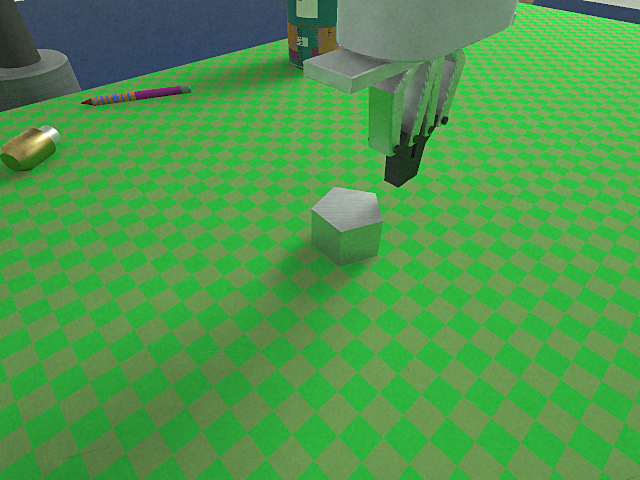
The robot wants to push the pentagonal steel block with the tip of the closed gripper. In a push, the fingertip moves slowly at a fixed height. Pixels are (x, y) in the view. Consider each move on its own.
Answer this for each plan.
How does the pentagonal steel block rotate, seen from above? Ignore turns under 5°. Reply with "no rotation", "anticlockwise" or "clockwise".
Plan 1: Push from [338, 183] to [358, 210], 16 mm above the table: clockwise
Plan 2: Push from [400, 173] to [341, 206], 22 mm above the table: anticlockwise
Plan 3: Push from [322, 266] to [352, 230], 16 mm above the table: anticlockwise
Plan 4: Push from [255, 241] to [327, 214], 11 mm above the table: clockwise
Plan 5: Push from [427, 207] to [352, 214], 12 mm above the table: anticlockwise
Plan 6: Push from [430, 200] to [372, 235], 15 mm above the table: clockwise
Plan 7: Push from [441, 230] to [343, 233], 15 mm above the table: clockwise
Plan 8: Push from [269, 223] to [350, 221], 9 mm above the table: clockwise
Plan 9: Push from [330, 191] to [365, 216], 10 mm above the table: clockwise
